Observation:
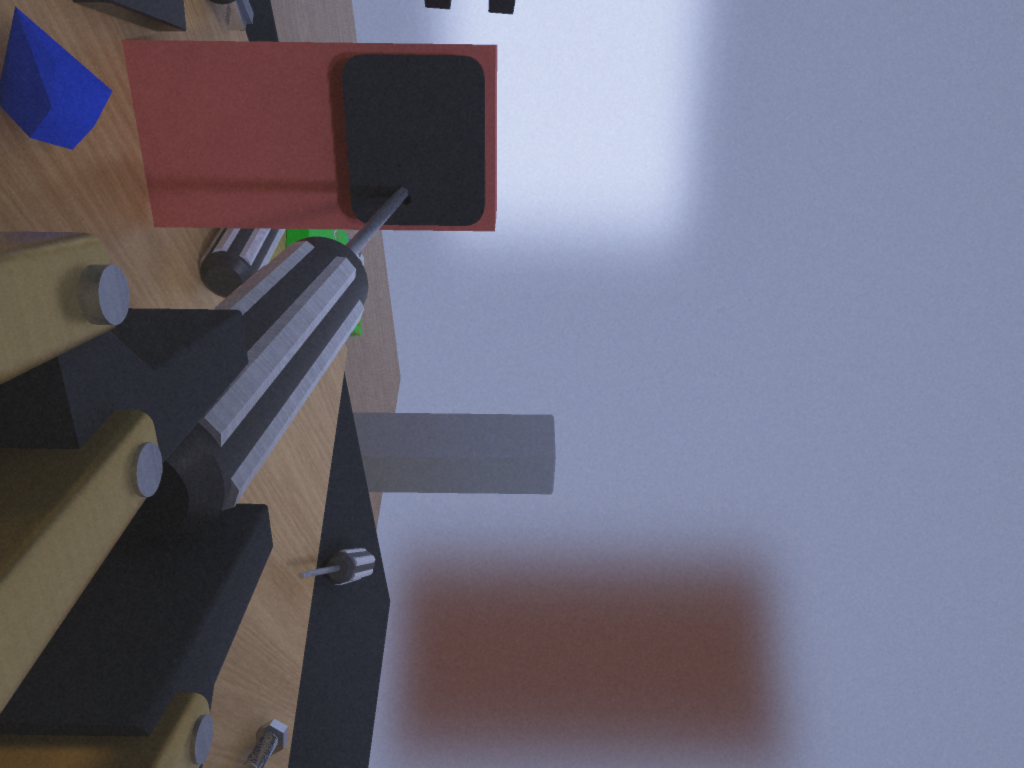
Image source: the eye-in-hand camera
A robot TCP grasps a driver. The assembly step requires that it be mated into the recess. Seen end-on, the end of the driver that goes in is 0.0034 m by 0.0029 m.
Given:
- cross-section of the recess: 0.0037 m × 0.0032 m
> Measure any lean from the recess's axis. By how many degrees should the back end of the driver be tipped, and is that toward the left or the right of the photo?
4°, toward the right.

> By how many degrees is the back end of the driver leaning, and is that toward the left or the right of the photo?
4°, toward the left.

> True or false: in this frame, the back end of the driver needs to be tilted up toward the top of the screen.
True

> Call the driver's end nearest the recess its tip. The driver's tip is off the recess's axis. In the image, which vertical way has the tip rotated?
Up

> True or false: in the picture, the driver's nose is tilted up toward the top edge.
True

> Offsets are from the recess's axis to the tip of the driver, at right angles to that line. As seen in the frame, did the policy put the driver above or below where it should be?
Above

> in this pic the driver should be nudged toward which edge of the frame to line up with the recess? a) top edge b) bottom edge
b

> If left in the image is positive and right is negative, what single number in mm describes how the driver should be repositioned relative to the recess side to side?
-0.6 mm
